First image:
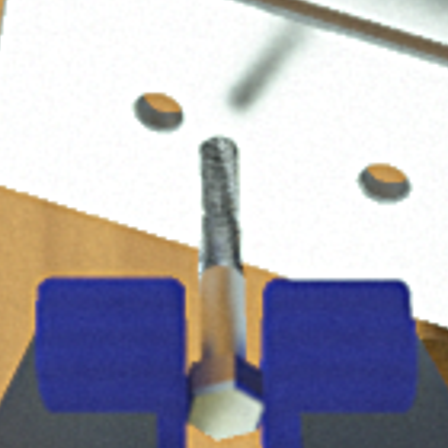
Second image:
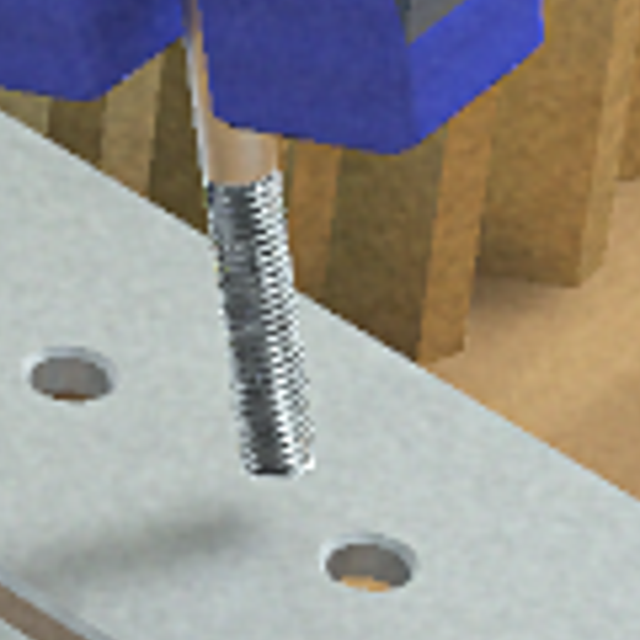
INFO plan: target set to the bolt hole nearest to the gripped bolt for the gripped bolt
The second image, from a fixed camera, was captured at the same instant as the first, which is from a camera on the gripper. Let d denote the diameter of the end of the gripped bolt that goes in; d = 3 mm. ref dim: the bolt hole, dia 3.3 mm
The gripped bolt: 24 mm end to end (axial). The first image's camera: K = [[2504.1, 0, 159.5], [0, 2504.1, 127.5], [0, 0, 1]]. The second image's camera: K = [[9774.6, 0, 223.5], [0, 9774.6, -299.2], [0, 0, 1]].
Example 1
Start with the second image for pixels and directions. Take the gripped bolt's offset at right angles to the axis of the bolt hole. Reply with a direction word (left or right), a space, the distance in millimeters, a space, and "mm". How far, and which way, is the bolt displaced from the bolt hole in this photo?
left 3.9 mm

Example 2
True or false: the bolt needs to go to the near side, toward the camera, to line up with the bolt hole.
True

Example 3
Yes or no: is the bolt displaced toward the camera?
No

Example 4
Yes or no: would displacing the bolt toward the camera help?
Yes

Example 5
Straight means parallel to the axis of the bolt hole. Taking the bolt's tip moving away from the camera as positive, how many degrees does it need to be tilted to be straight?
6°

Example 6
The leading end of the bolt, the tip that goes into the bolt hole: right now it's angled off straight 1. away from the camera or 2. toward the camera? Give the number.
2

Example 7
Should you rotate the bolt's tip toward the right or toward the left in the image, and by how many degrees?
Toward the left, 13°
